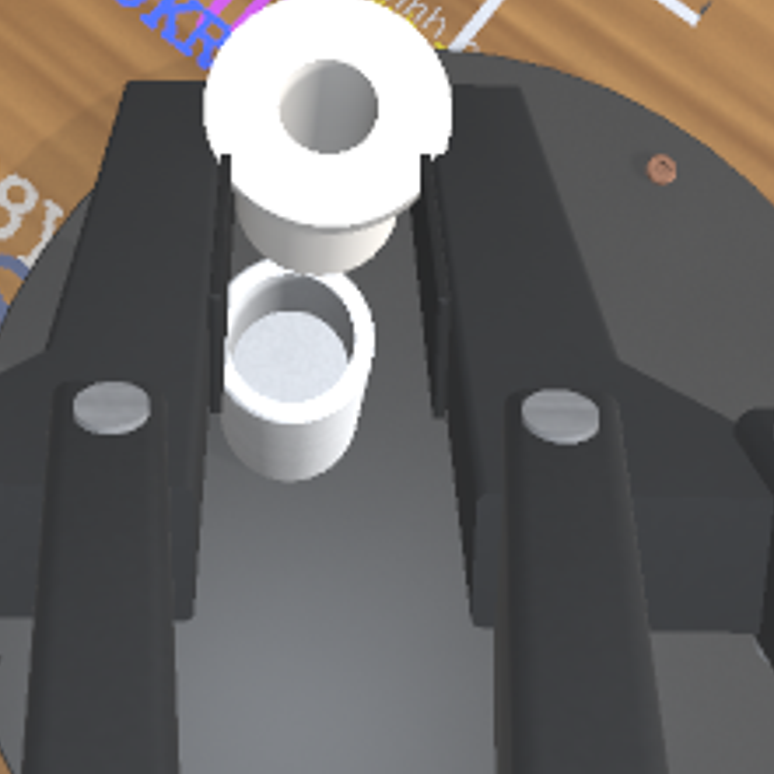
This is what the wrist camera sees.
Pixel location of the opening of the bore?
[290, 337]

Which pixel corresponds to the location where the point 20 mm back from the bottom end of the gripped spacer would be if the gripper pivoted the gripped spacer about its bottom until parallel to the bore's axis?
[321, 131]

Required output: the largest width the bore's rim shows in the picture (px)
129 px

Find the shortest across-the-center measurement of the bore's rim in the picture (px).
127 px

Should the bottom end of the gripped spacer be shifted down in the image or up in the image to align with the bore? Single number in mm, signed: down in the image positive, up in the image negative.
2

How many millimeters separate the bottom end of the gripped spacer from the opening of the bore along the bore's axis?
Unclear when looking along the axis: probably 43 to 67 mm. A look from the side would settle it.

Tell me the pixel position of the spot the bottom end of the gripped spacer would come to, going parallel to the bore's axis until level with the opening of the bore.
[308, 323]

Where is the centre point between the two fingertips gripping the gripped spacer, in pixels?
[322, 133]

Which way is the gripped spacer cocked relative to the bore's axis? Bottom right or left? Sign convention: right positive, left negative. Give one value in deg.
-1

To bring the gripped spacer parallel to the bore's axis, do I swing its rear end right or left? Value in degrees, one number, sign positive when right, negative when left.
-1

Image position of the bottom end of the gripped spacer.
[317, 196]

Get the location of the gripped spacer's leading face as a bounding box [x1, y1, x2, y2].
[235, 119, 398, 275]

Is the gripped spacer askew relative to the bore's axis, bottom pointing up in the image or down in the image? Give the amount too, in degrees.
Down, 4 deg

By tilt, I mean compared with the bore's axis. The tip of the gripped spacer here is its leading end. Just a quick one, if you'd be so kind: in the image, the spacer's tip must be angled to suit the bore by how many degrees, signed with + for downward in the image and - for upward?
-4°

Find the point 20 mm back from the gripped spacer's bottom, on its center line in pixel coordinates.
[327, 115]

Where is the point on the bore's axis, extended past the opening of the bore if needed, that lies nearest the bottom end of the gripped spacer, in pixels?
[294, 213]

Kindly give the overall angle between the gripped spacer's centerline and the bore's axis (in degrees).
4 deg
